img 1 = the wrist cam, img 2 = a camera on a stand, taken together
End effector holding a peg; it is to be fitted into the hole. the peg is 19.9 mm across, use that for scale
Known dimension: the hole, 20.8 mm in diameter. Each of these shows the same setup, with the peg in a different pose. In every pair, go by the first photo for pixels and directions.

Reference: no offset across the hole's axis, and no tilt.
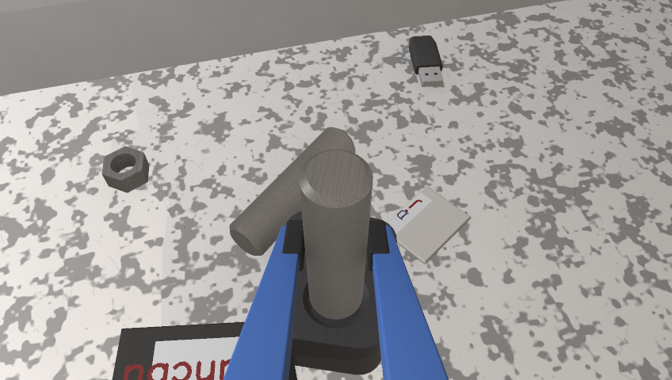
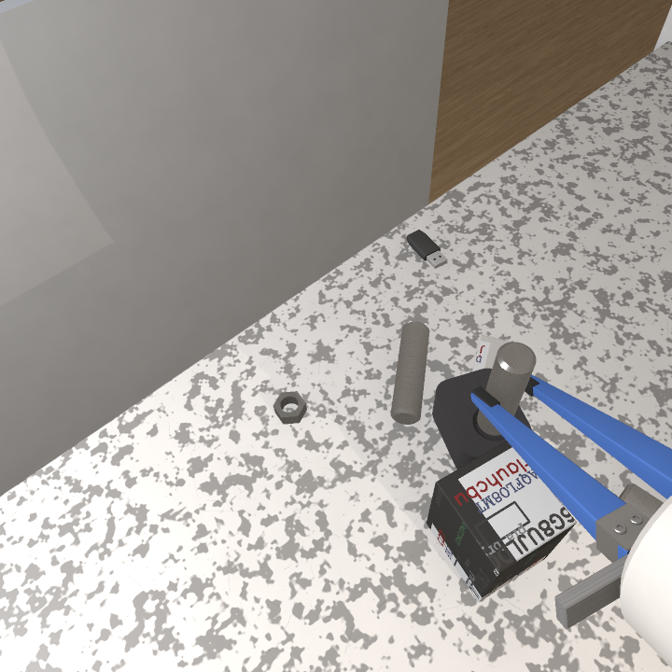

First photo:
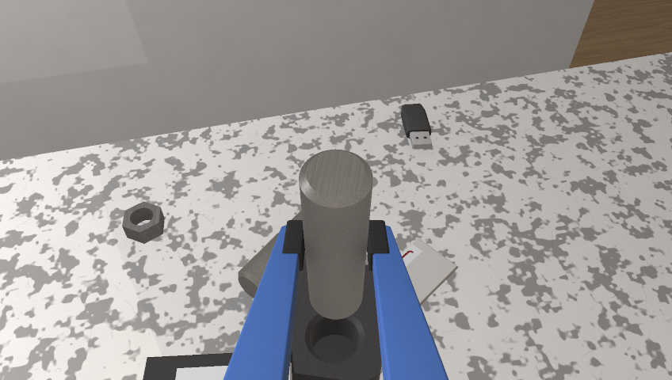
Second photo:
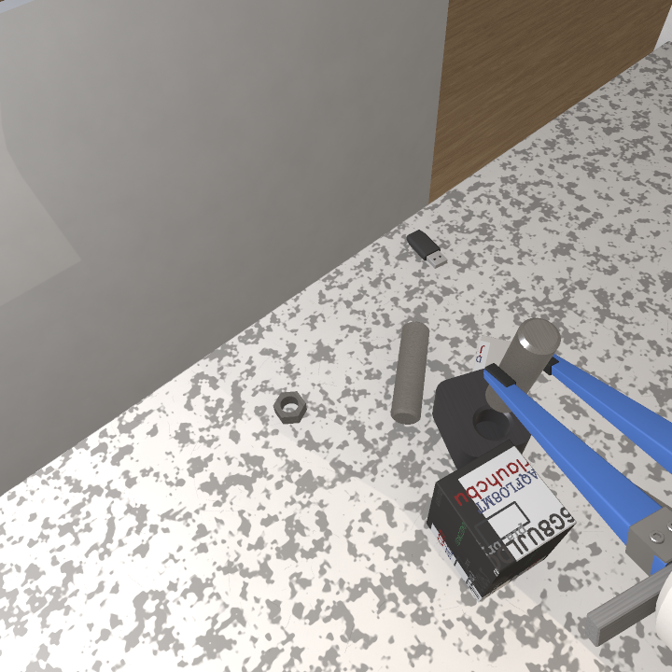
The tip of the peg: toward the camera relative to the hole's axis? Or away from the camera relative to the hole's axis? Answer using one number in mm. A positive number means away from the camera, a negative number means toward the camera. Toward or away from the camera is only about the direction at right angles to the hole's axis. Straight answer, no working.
0
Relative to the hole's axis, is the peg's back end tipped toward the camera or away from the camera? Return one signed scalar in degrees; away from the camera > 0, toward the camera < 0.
-6
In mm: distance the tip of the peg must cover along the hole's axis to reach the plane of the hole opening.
30 mm

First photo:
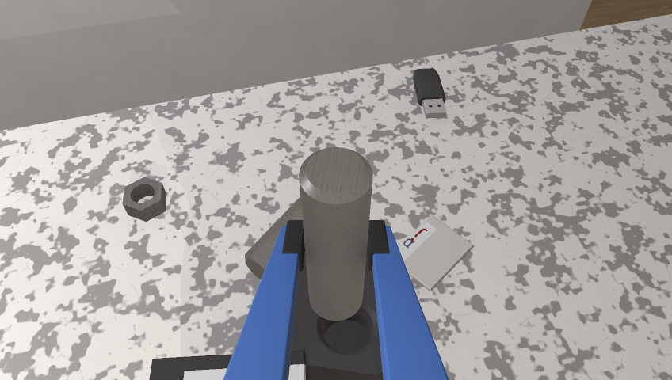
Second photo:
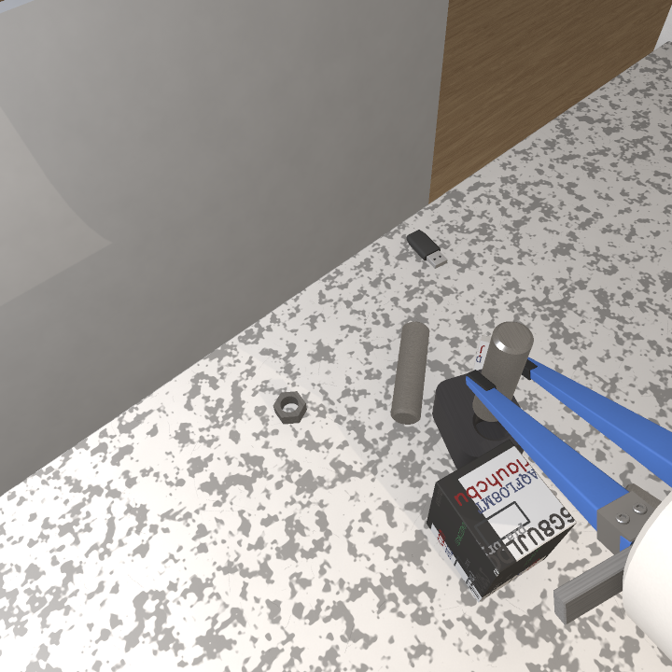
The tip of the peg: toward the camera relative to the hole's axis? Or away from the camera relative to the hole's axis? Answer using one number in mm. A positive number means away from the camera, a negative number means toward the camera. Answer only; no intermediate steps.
2
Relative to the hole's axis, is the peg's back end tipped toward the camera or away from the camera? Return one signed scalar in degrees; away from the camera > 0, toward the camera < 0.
0
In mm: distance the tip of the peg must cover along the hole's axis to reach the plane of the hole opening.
18 mm

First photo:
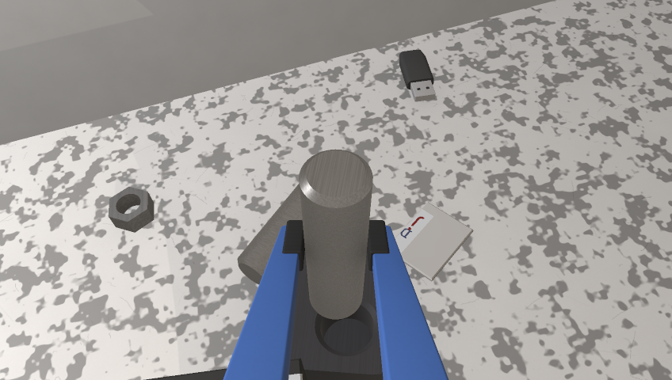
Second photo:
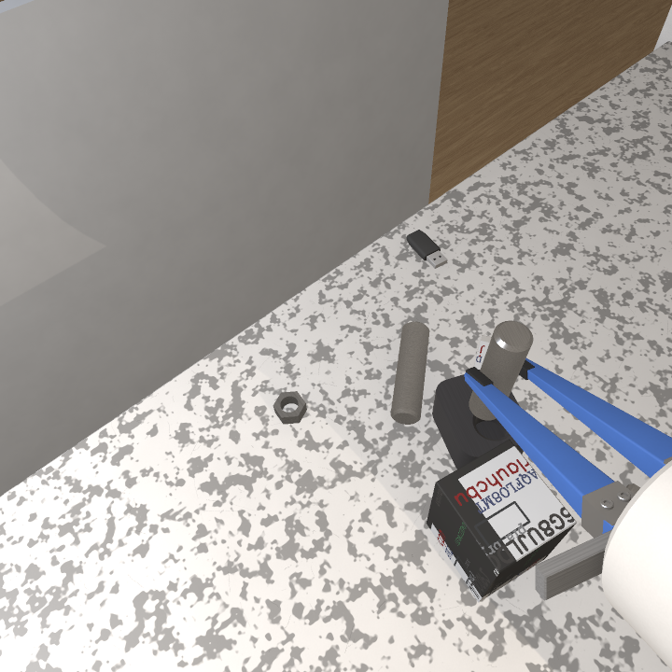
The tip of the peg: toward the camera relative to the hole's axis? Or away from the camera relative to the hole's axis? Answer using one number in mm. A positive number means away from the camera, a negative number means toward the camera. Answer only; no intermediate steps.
7
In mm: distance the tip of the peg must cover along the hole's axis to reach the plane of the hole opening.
11 mm
